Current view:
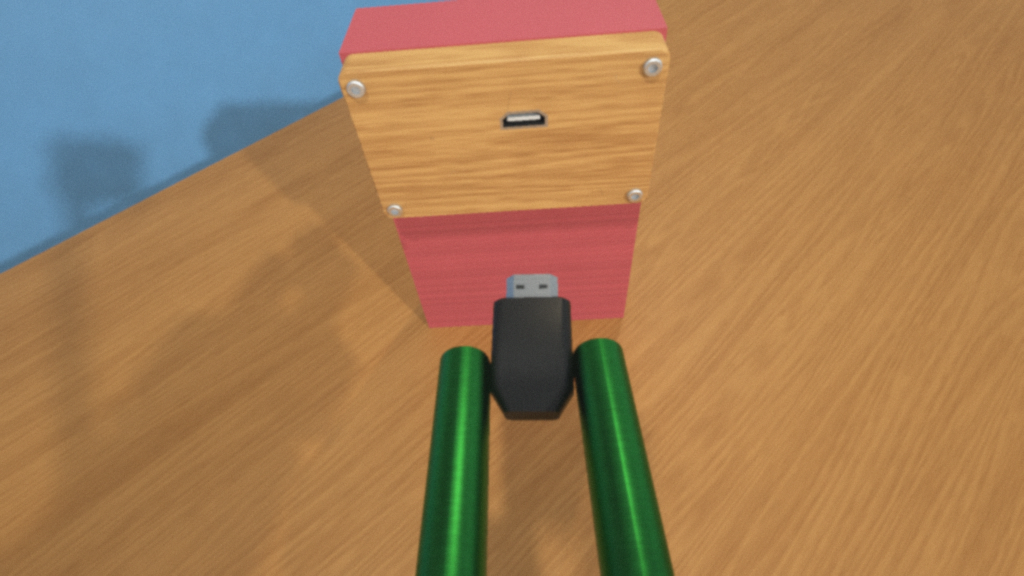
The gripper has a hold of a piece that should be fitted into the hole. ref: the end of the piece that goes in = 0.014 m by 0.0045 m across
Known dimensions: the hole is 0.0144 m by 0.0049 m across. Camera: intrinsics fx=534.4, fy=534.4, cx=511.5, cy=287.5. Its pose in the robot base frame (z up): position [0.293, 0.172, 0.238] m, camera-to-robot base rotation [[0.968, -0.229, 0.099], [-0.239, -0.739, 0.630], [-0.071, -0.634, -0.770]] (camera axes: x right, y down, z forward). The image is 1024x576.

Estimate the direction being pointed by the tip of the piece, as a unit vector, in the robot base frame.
[0.27, 0.96, 0.13]
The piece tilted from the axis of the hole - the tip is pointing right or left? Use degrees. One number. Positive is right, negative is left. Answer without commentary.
2.4
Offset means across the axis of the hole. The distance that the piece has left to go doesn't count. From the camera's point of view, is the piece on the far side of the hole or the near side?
The far side
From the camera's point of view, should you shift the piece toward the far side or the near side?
The near side
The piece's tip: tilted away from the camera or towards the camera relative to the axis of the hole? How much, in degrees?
7.4° towards
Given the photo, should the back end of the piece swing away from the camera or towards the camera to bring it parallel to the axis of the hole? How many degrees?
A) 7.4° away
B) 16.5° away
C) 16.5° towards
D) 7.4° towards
D
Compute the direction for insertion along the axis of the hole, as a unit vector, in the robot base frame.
[0.23, 0.97, 0.00]
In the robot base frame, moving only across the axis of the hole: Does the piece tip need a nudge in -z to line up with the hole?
no
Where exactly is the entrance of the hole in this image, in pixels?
[523, 119]
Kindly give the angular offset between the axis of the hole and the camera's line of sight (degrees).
33.0
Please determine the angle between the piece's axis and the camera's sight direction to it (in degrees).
56.9
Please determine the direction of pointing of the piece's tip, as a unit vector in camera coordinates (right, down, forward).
[0.02, -0.85, 0.53]
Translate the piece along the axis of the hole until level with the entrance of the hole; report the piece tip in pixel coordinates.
[525, 140]
